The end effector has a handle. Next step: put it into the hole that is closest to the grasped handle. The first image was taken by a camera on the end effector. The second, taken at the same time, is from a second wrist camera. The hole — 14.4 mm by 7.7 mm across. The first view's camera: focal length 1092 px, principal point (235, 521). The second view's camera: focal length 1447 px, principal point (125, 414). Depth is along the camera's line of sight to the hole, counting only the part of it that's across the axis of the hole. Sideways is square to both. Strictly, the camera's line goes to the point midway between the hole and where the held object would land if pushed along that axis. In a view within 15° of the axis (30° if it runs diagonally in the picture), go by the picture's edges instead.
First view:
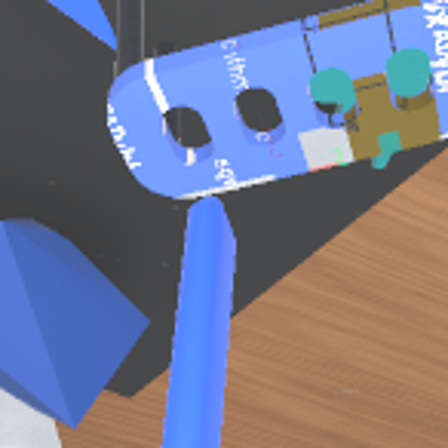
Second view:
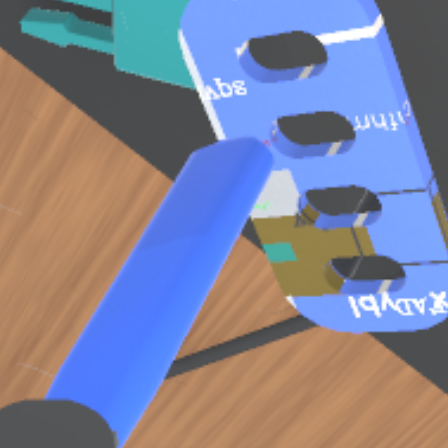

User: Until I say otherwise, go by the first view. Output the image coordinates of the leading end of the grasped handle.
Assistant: (214, 212)

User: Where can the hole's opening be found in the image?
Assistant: (187, 135)

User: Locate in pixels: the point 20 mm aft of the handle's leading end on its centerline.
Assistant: (205, 298)

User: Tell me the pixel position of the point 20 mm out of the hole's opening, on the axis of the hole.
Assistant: (190, 222)

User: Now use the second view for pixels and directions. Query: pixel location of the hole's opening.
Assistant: (282, 57)

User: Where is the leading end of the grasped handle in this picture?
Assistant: (238, 150)

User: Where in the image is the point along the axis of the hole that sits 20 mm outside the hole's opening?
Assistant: (230, 134)

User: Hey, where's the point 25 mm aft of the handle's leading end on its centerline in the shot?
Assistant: (184, 245)

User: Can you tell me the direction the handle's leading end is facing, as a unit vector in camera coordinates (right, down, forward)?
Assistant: [0.34, -0.62, 0.70]

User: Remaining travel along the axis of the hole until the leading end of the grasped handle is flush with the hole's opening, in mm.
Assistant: 17.7 mm

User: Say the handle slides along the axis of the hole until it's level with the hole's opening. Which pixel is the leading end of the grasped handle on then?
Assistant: (283, 82)

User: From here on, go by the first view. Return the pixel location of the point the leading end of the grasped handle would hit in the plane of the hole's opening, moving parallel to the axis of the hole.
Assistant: (211, 135)

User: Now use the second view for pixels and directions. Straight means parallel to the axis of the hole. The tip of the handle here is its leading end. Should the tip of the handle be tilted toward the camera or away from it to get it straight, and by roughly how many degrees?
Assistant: Toward the camera, 8°

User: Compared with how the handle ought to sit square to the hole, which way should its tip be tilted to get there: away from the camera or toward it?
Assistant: Toward it

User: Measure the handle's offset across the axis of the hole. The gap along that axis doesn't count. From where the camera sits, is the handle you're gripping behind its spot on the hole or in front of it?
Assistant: Behind

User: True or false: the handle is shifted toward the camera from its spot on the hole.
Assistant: False

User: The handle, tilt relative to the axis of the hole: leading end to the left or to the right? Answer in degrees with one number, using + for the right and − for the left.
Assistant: -2

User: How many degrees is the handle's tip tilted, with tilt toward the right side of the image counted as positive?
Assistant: -2°

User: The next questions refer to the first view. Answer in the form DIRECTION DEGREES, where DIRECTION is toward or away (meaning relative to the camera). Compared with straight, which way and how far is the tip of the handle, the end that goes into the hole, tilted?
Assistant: away 6

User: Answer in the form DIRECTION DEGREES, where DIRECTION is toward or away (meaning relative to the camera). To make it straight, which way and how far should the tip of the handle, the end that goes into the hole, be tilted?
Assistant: toward 6
